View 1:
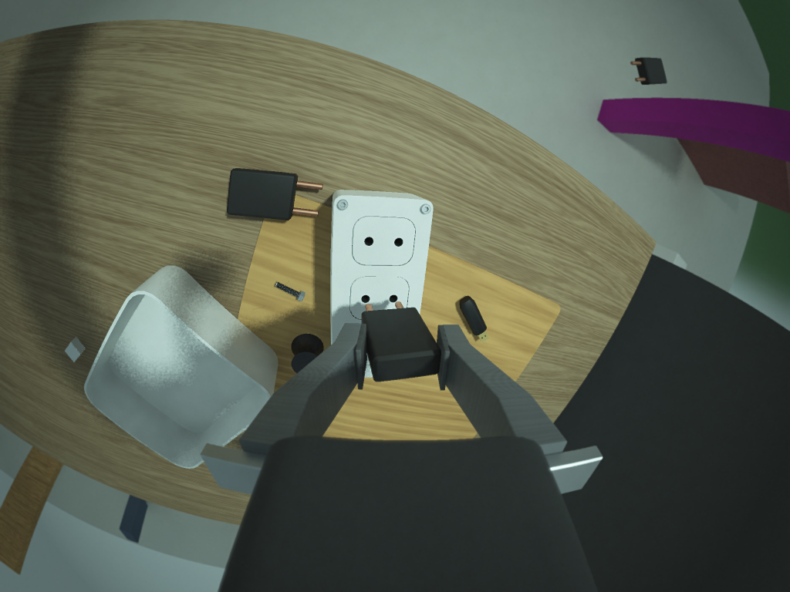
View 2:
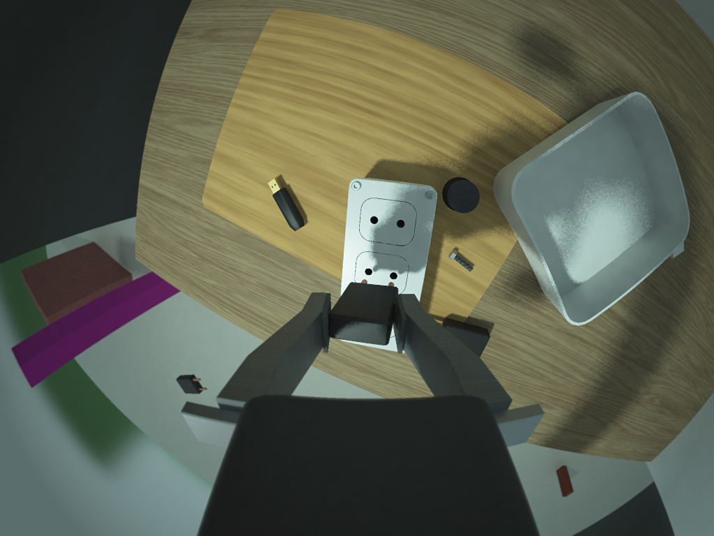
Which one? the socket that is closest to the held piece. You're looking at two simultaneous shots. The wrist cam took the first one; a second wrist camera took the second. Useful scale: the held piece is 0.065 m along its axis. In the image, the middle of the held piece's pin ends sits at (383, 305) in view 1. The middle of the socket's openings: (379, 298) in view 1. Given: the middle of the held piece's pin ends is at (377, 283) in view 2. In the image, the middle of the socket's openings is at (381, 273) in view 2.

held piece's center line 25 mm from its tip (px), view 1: (391, 324)
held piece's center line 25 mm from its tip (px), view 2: (371, 298)
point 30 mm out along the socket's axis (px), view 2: (374, 289)
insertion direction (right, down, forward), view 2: [0.22, -0.32, 0.92]
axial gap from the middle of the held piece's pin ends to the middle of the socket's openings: 13.7 mm
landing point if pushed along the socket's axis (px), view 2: (380, 276)
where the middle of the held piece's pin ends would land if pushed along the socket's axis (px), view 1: (379, 296)
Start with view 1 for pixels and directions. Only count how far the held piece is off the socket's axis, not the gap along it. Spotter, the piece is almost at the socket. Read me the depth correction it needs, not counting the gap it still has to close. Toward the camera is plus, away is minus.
-1.9 mm
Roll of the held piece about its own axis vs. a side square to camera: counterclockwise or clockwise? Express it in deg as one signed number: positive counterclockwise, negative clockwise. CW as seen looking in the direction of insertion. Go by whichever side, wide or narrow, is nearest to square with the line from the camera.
-19
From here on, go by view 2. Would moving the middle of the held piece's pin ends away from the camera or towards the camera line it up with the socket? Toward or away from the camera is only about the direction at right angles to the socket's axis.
towards
